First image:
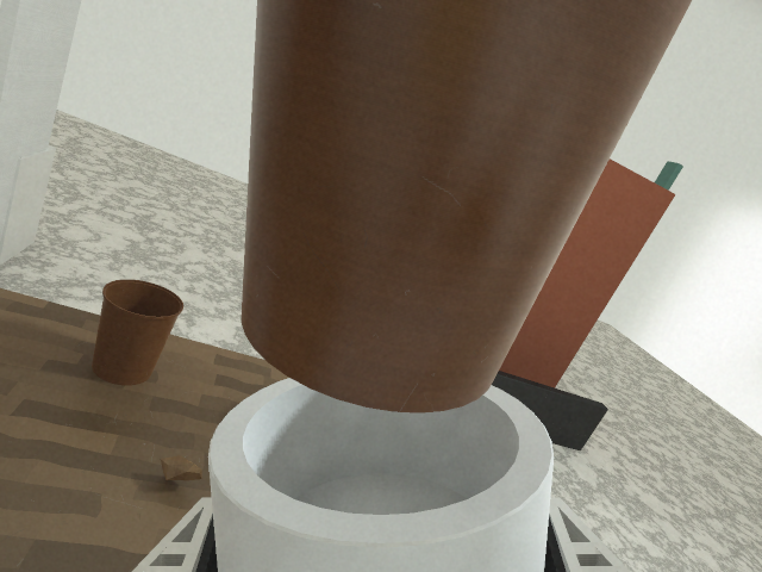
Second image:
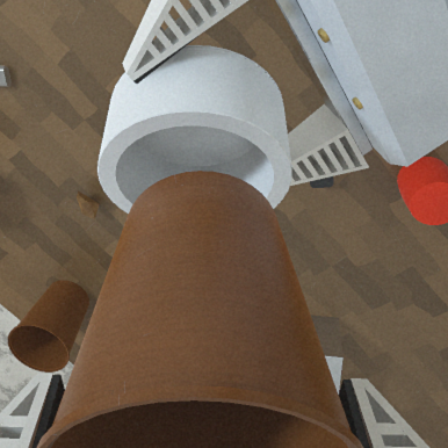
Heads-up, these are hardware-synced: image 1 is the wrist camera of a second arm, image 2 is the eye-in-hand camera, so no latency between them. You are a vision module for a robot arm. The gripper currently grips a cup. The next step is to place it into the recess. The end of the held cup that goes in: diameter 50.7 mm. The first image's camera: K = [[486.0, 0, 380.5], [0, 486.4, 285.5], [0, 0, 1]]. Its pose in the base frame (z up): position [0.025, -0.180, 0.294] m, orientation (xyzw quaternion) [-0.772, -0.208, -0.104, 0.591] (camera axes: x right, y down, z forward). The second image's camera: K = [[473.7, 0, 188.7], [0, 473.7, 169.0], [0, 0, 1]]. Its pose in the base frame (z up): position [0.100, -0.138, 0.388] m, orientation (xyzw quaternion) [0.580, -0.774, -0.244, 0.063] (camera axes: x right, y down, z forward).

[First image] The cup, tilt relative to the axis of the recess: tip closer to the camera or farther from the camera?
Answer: Farther
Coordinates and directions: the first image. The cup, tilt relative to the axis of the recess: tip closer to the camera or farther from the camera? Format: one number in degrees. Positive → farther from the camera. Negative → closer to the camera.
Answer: +10
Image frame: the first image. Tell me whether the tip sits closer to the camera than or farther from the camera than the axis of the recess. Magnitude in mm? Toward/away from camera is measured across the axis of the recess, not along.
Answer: 3 mm closer
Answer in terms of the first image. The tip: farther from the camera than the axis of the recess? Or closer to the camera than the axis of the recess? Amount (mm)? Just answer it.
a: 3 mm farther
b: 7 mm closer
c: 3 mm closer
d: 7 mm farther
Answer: c
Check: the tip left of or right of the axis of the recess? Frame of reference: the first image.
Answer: Left
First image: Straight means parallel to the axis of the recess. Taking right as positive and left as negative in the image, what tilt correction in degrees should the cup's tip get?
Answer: 14°
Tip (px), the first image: (371,329)
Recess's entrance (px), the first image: (381,424)
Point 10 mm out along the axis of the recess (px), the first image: (381,380)
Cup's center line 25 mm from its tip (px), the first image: (404,210)
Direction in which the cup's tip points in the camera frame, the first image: [-0.24, 0.90, 0.37]
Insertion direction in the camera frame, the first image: [0.00, 0.98, 0.22]
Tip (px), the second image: (201,233)
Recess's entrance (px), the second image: (194,181)
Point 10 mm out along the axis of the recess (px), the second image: (193,203)
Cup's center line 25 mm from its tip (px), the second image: (201,290)
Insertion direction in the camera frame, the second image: [0.04, -0.77, 0.63]
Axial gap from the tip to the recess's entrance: 22 mm
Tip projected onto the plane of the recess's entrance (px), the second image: (202,181)
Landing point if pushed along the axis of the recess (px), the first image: (372,430)
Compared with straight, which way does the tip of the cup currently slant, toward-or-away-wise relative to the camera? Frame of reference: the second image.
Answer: Away from the camera
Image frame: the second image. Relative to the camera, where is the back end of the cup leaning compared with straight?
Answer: Toward the camera
